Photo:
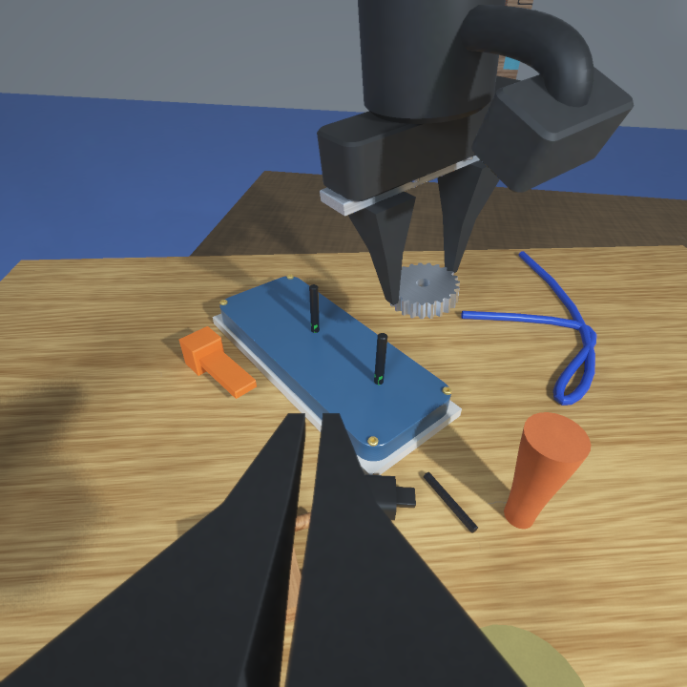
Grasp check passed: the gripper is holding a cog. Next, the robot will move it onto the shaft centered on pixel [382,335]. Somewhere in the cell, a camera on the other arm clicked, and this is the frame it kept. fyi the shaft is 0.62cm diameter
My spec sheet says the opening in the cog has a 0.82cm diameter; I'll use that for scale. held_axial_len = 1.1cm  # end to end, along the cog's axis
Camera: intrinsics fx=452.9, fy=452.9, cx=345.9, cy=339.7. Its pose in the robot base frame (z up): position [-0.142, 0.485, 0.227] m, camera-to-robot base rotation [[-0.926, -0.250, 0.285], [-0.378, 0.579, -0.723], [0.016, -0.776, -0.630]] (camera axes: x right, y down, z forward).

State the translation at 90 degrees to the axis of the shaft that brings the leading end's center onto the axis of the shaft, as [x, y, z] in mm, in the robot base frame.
[15.2, 29.2, 0.0]
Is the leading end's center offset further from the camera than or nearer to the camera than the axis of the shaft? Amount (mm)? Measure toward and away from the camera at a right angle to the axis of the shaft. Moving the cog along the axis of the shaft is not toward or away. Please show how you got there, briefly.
Leading end at x=422, y=296, shaft at x=382, y=335
Gap along the axis ≈ 13.7 mm
Pushed straight on, it lands at x=420, y=314
Its miss has a component of 24.5 px further from the camera
Scale that way ≈ 0.98 px/mm
Offset = 24.5 / 0.98 = 25.0 mm
Answer: 25.0 mm further
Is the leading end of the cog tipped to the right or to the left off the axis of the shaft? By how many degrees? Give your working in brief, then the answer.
Leading end at x=422, y=296
10 mm back along its center line: x=423, y=283
If it were straight, that would be at x=425, y=282
The difference has a component of 1.6 px to the left
At about 1.69 px/mm, that's 1.6 / 1.69 = 0.9 mm
Its top leans asin(0.9 / 10) = 5° that way, so its leading end points to the right
Answer: 5 degrees right
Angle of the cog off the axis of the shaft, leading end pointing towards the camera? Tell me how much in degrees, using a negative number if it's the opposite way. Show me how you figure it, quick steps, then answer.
Leading end at x=422, y=296
10 mm back along its center line: x=423, y=283
If it were straight, that would be at x=425, y=282
The difference has a component of 0.8 px nearer to the camera
At about 0.88 px/mm, that's 0.8 / 0.88 = 0.9 mm
Its top leans asin(0.9 / 10) = 5° that way, so its leading end points further from the camera
Answer: -5
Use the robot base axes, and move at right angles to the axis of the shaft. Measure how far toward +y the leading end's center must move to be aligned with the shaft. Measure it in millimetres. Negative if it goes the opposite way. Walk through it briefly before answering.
Move to the right ≈ -21.3 mm, along [-0.98, -0.22, 0.00]
Move further from the camera ≈ -25.1 mm, along [0.22, -0.98, 0.00]
y: -21.3 × -0.22 + -25.1 × -0.98 = 29.3 mm
Answer: +29.3
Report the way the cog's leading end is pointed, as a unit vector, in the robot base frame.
[-0.07, -0.10, -0.99]
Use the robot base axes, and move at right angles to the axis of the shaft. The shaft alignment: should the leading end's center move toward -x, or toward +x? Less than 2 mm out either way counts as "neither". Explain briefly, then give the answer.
Move to the right ≈ -21.3 mm, along [-0.98, -0.22, 0.00]
Move further from the camera ≈ -25.1 mm, along [0.22, -0.98, 0.00]
x: -21.3 × -0.98 + -25.1 × 0.22 = 15.4 mm
Answer: +x
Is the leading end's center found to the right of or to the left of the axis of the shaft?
right
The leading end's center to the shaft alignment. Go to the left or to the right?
left
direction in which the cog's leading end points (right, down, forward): [0.09, 0.73, 0.68]
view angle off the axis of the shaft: 52 degrees
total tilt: 7 degrees
